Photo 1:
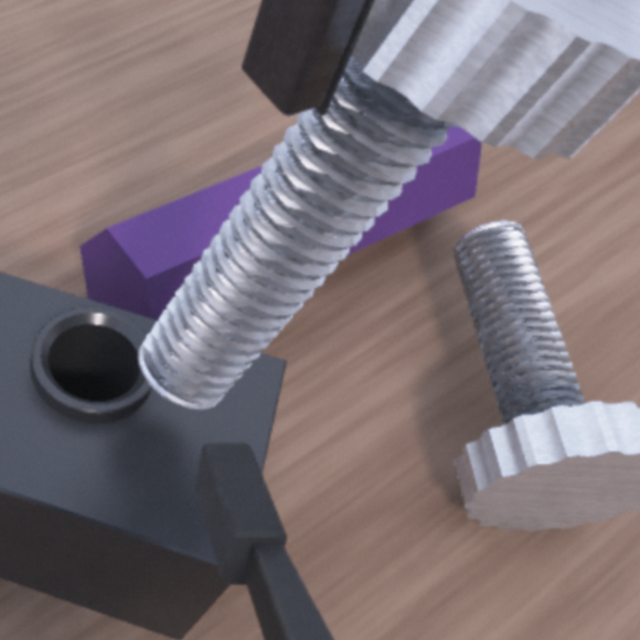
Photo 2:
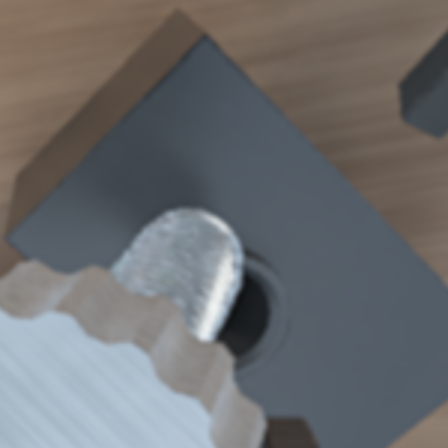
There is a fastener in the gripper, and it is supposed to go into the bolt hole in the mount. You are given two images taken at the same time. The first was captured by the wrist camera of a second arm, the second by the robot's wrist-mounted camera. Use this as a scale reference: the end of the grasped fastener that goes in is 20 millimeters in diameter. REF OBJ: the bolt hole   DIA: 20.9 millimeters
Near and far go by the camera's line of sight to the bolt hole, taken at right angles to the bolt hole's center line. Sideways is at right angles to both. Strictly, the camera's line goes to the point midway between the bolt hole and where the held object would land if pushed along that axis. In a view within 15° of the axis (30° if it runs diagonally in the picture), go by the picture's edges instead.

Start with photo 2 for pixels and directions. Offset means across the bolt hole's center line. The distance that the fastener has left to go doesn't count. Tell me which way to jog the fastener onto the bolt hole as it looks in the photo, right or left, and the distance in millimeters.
Right, 1.6 millimeters

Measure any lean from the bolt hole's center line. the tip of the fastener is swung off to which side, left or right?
right

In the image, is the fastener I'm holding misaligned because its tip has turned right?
Yes

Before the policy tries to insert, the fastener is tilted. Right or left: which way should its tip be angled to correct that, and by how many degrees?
Left, 17.0 degrees

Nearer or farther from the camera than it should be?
nearer

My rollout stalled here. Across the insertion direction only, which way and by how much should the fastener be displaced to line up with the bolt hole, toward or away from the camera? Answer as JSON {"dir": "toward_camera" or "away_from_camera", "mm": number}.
{"dir": "away_from_camera", "mm": 18.9}

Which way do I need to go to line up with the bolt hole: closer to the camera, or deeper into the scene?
Deeper into the scene.
